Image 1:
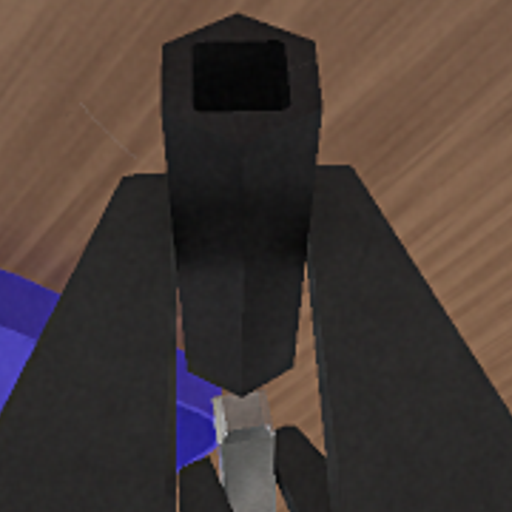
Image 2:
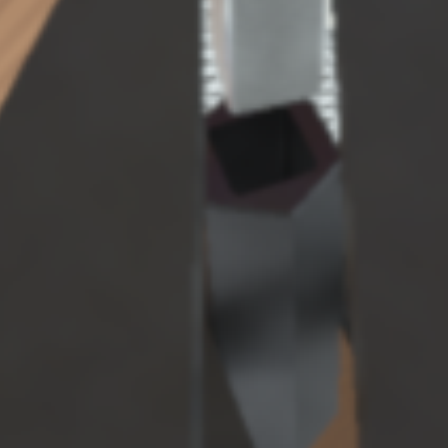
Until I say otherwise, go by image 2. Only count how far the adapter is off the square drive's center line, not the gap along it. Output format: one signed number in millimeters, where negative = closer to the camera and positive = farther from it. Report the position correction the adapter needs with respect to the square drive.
-1.0
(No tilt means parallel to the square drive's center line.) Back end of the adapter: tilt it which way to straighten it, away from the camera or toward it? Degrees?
Away from the camera, 7°
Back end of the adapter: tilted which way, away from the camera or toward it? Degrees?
Toward the camera, 7°
